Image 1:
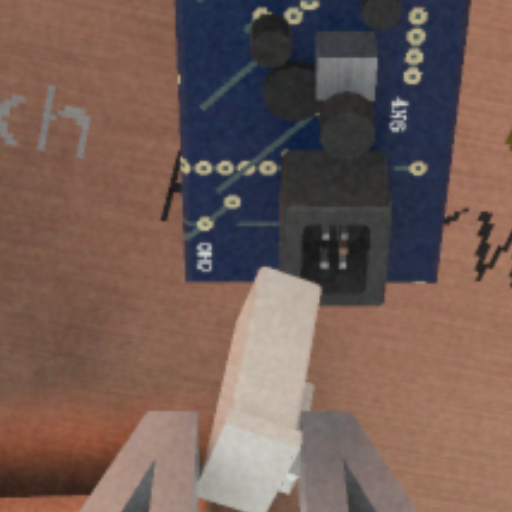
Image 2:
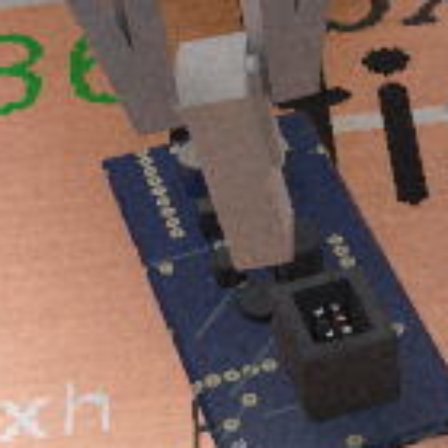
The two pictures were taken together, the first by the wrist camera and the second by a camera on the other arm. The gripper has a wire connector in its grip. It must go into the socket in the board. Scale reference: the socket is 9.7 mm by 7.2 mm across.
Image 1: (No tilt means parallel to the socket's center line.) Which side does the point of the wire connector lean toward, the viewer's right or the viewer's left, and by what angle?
The viewer's right, 8.2°
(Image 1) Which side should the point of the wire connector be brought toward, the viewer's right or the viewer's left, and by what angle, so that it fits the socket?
The viewer's left, 8.2°
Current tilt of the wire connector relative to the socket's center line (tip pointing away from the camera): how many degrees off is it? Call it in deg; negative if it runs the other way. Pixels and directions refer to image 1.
0.7
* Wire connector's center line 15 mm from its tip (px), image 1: [257, 409]
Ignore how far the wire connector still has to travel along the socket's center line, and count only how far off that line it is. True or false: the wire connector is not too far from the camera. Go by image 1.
True
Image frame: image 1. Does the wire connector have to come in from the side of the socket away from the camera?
No
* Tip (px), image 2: [264, 240]
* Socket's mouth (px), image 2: [332, 310]
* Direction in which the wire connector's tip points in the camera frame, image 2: [0.18, 0.59, 0.78]
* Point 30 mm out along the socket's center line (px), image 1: [347, 468]
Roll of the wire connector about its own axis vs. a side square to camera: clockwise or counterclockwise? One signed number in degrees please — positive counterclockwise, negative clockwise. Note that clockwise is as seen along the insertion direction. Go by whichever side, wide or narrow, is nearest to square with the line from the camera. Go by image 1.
-10.2
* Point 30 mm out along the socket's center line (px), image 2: [313, 89]
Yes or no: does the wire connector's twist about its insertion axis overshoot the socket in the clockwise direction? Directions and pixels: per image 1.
Yes
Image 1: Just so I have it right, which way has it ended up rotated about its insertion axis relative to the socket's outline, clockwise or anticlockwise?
Clockwise
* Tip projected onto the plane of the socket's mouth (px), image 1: [277, 240]
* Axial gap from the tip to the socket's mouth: 10.4 mm
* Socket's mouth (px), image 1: [335, 260]
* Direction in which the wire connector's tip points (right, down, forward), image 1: [0.15, -0.70, 0.70]
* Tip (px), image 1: [278, 305]
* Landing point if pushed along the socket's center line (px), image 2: [273, 309]
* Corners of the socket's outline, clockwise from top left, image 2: [289, 292], [347, 276], [375, 329], [315, 346]
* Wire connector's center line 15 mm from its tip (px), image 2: [231, 133]
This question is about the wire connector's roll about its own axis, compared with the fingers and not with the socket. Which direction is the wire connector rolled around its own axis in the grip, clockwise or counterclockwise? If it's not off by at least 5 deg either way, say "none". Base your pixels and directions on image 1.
Clockwise
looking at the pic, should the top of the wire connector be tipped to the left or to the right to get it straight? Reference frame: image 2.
right
